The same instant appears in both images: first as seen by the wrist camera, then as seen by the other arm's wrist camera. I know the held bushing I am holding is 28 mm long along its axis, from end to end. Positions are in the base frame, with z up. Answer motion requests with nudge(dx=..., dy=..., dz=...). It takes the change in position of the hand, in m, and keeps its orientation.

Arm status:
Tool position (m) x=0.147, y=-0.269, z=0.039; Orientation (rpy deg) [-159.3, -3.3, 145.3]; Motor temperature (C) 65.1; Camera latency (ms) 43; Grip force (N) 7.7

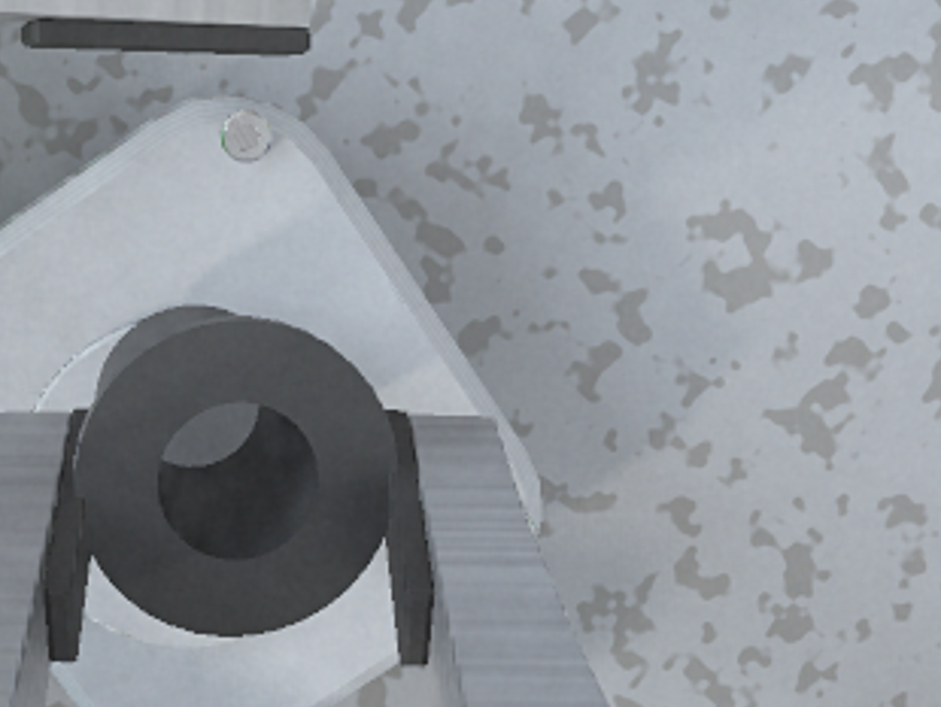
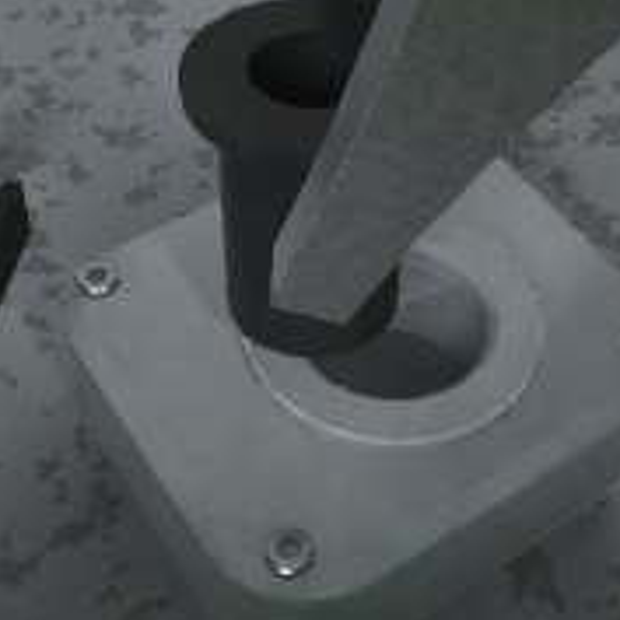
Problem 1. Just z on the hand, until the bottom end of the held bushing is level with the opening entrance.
nudge(dx=0.000, dy=0.000, dz=-0.003)
